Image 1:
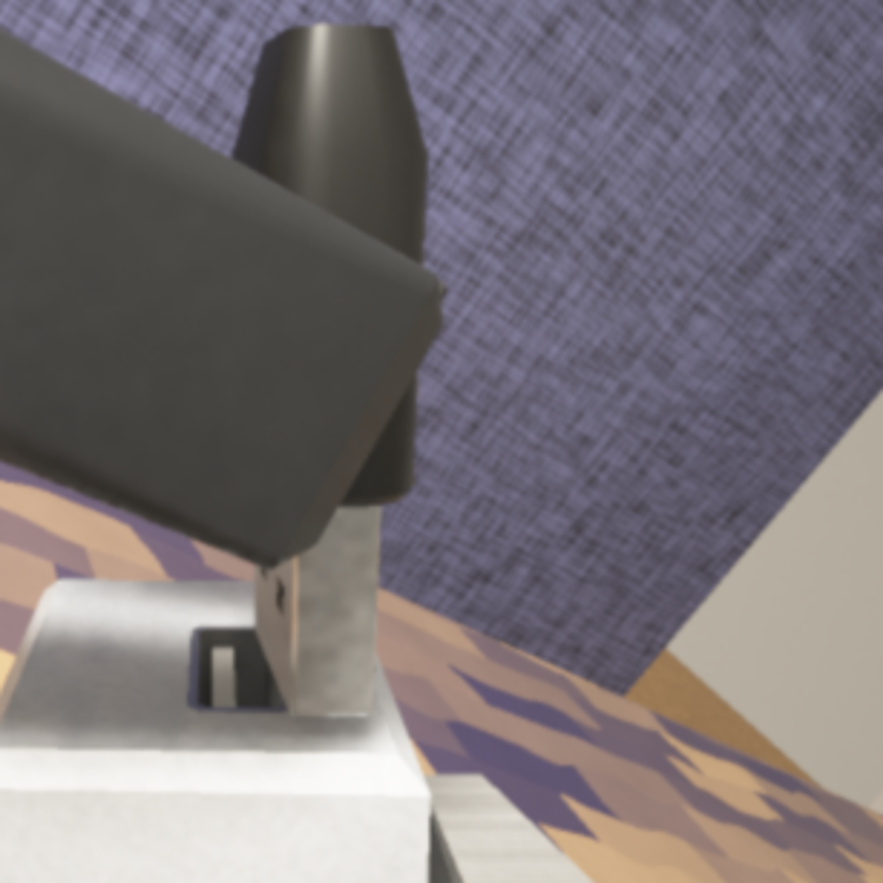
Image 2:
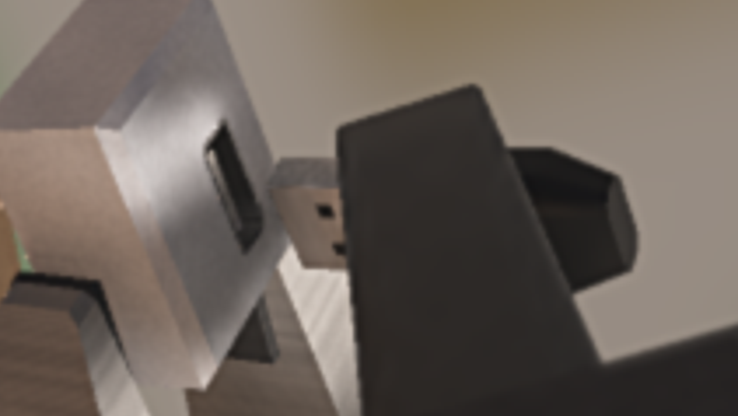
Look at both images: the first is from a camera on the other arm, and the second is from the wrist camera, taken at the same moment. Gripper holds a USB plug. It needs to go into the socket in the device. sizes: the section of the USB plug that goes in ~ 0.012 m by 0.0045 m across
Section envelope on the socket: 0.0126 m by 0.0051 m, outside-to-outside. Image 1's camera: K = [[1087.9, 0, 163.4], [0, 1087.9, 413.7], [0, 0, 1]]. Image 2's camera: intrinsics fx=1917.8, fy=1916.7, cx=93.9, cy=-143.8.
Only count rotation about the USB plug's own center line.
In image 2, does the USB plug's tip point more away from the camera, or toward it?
away

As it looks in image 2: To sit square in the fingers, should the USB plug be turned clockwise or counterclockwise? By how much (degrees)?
7.4° clockwise
